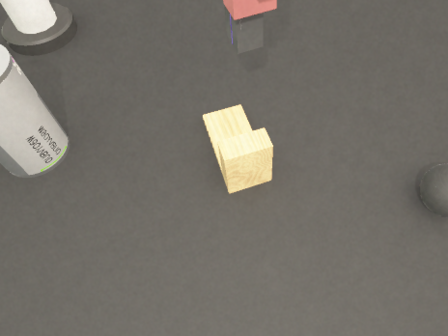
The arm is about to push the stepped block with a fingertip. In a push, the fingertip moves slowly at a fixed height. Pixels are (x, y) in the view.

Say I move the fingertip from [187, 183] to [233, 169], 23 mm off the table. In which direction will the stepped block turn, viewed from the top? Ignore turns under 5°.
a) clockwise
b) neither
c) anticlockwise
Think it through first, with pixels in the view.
In the view, it goes mostly right.
The center of mass is at [240, 152].
The push's line passes below the center of mass.
Pushing right, below the center of mass, turns it counterclockwise.
Answer: c
